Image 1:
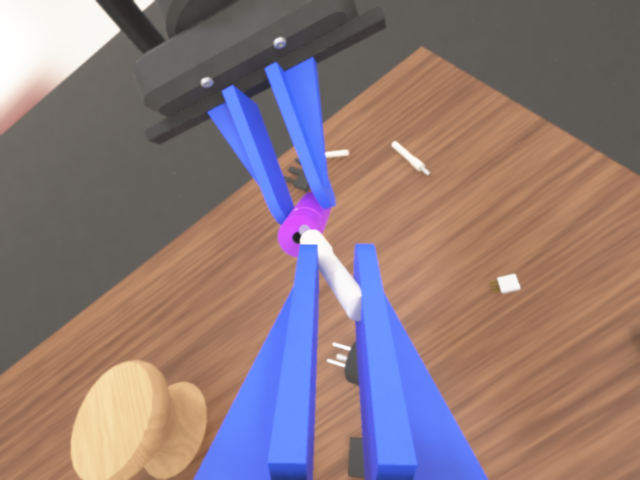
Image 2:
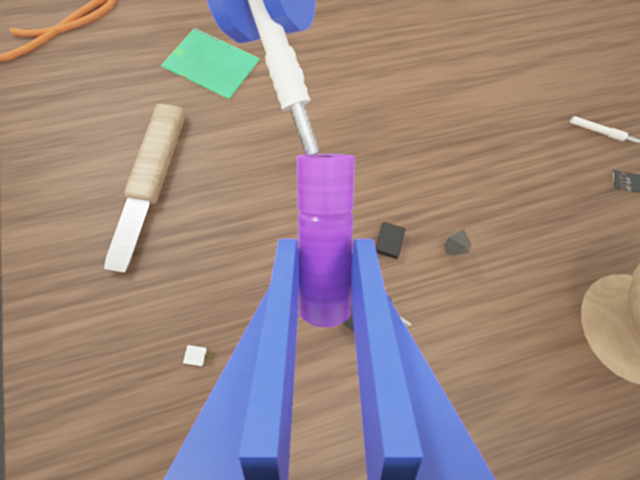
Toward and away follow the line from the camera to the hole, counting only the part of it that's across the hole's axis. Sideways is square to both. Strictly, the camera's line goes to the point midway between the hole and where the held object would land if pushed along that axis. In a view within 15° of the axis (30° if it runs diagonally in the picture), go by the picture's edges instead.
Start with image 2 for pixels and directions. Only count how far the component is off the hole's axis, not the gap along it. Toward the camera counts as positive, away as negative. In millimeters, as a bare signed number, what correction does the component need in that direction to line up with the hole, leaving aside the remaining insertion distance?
-2

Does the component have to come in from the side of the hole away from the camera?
No

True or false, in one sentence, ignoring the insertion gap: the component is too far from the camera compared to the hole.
False, it is not too far from the camera.

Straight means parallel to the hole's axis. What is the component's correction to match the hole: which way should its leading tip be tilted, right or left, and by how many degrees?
Left, 18.8 degrees

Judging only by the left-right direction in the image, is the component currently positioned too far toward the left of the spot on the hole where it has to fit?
Yes

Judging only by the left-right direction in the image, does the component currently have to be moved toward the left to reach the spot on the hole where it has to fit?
No

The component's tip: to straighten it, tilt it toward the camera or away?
Away, by 8.3°.

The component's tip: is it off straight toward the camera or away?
Toward, by 8.3°.
